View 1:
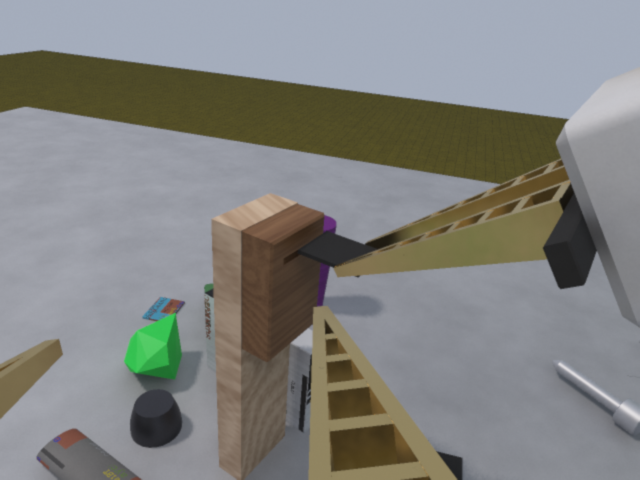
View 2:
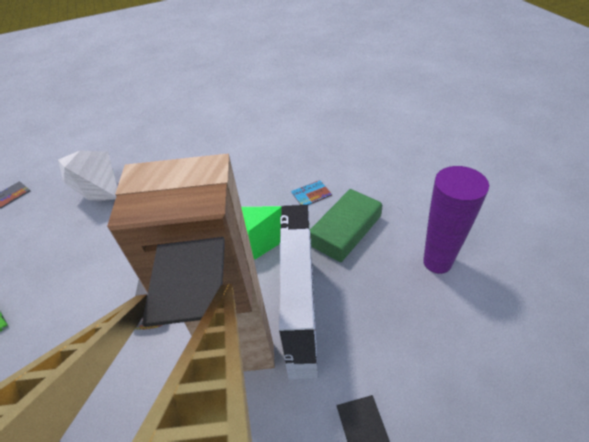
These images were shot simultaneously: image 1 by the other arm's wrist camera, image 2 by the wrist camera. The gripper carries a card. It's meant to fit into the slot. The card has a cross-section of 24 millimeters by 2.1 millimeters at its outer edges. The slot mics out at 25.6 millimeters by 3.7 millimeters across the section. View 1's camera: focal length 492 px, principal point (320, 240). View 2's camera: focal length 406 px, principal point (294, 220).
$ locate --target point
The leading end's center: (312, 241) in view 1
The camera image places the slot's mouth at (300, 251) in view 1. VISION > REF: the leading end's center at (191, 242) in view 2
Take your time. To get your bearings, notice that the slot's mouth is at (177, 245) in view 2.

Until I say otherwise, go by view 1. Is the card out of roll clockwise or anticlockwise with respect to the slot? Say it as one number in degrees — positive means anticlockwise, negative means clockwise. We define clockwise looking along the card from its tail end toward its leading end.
1.4

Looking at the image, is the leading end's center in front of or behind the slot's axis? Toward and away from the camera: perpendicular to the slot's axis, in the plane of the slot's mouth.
Behind

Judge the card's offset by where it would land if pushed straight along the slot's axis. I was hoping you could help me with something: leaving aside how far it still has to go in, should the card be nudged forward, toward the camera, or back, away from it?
forward
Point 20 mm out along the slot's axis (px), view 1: (336, 265)
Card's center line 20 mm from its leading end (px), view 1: (348, 255)
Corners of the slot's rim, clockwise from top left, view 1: (283, 258), (315, 238), (315, 245), (283, 265)
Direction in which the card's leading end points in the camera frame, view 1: [-0.83, -0.31, 0.46]
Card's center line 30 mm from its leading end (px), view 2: (182, 315)
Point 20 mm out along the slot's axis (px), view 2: (170, 290)
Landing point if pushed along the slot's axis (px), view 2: (191, 237)
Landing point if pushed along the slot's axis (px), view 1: (308, 240)
